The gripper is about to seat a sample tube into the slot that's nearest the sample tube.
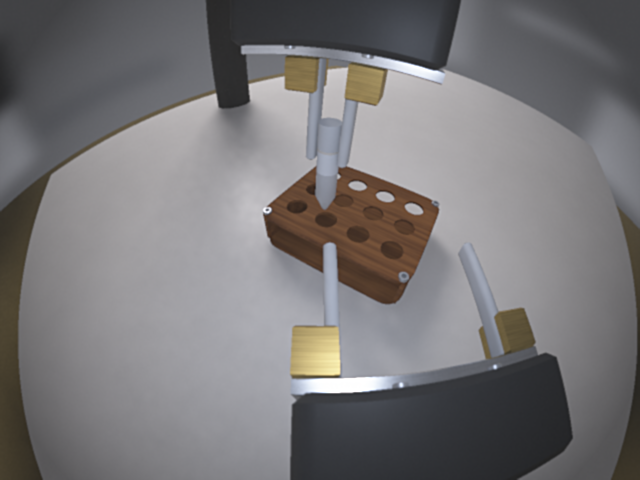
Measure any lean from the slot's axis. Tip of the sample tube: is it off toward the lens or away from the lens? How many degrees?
Away from the lens, 2°
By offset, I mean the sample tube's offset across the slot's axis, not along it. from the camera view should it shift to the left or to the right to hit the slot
to the right
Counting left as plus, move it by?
-1.3 mm
